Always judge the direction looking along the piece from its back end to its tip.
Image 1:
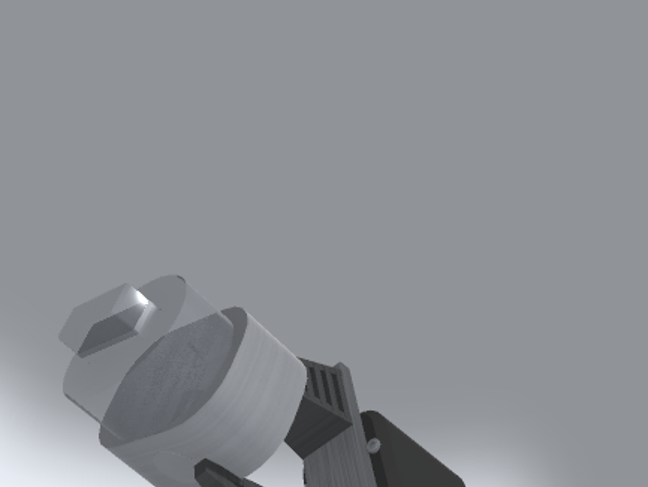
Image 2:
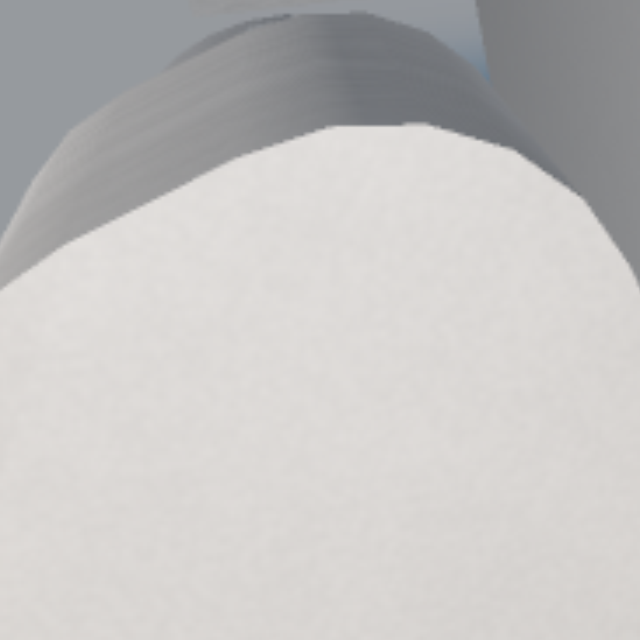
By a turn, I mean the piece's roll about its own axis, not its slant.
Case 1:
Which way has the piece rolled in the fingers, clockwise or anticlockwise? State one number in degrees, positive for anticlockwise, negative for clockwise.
26
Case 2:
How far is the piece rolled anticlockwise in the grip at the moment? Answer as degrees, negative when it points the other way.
26
